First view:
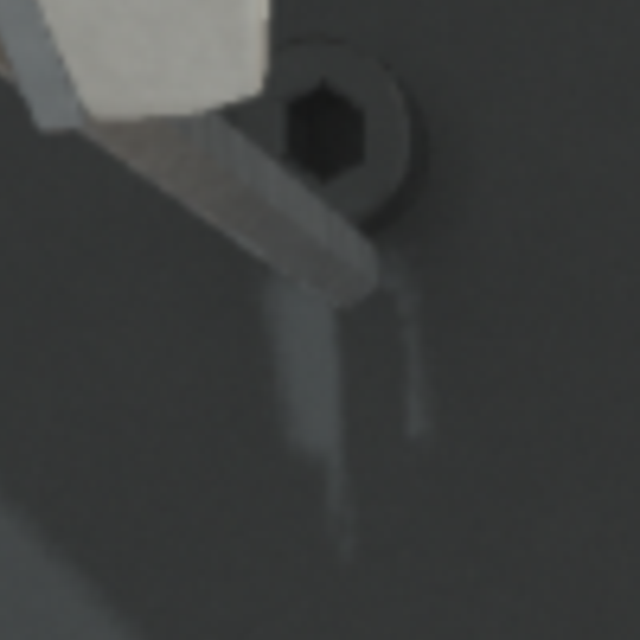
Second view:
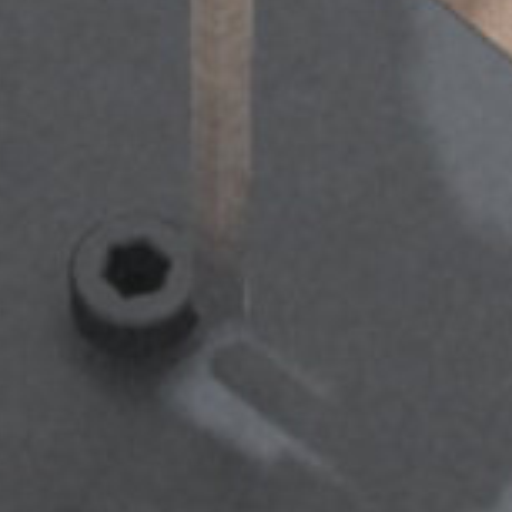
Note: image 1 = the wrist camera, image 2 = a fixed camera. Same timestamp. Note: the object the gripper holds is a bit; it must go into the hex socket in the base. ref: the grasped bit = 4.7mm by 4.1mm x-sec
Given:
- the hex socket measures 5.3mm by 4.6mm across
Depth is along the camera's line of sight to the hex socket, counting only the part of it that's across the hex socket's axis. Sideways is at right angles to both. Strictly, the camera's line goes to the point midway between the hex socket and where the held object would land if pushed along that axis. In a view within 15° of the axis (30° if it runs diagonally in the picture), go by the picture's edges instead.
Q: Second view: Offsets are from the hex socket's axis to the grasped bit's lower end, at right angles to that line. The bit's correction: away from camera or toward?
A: Away from the camera.
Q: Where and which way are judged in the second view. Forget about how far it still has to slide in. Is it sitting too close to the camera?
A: Yes
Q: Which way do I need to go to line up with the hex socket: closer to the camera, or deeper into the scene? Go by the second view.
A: Deeper into the scene.
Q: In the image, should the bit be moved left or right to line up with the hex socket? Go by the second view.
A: Left
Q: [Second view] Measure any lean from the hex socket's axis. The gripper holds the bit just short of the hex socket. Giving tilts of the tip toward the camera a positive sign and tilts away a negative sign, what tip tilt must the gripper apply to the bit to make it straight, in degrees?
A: -4°
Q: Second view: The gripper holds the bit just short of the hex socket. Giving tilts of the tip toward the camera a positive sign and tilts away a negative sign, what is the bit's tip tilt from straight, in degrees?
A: +4°
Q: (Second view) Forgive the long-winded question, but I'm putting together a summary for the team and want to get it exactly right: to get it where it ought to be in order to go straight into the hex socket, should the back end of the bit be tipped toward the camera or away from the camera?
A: Toward
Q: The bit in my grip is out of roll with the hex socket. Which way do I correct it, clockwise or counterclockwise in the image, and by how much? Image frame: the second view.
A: Clockwise, by 7°.
